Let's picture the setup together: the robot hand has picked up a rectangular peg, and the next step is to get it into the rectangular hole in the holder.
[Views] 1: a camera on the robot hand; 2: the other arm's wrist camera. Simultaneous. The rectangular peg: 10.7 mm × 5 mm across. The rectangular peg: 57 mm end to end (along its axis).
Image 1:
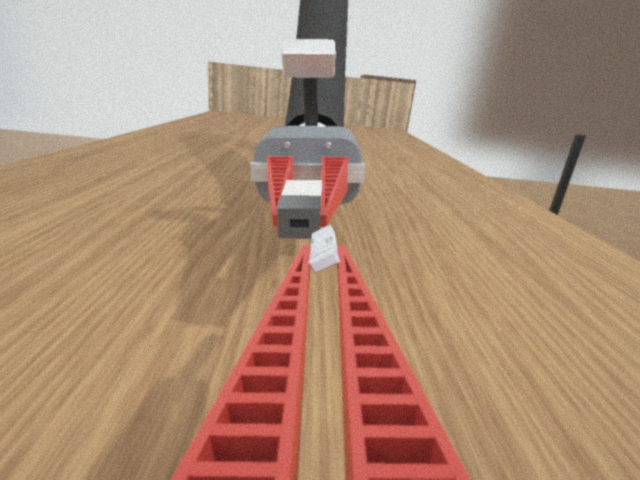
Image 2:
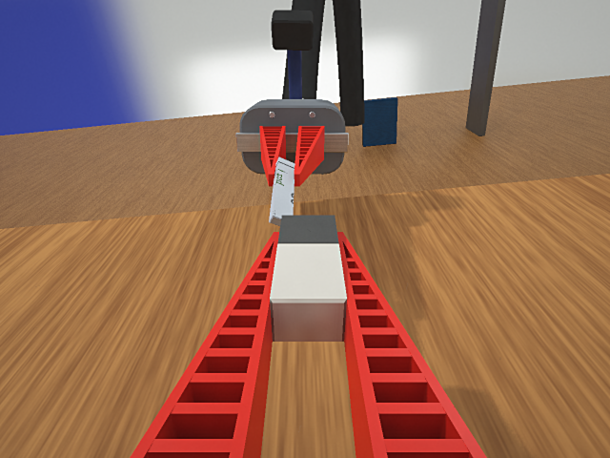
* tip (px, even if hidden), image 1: (323, 233)
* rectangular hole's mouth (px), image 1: (299, 223)
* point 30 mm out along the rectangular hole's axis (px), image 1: (295, 246)
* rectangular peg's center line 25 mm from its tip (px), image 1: (323, 243)
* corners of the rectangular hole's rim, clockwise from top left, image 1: (289, 219), (308, 219), (309, 228), (289, 228)
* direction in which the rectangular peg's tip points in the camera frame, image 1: [-0.01, -0.20, 0.98]
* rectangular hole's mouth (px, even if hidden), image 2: (308, 232)
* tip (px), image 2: (280, 223)
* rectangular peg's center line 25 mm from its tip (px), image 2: (283, 193)
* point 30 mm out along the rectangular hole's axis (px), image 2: (308, 205)
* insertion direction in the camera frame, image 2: [0.00, 0.47, -0.88]
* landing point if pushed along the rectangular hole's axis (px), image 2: (279, 234)
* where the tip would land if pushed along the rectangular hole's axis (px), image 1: (323, 225)
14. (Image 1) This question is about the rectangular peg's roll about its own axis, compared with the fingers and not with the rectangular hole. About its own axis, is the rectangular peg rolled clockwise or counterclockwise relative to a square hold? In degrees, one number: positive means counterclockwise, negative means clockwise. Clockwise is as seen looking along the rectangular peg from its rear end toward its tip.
26
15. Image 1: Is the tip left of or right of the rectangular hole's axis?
right
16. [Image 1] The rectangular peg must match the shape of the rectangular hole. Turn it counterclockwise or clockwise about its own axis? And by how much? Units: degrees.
clockwise, 26 degrees
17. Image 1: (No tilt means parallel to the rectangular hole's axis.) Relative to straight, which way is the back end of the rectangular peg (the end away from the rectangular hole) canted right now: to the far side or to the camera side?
Camera side
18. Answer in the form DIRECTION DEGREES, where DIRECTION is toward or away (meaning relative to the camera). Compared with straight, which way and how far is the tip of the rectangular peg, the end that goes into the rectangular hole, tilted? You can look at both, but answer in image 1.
away 12
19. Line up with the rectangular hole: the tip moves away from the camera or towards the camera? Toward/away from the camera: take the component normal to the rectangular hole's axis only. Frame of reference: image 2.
towards
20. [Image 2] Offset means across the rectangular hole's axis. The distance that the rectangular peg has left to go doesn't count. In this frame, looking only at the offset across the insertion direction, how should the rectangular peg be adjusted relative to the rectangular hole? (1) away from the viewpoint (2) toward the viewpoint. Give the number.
2
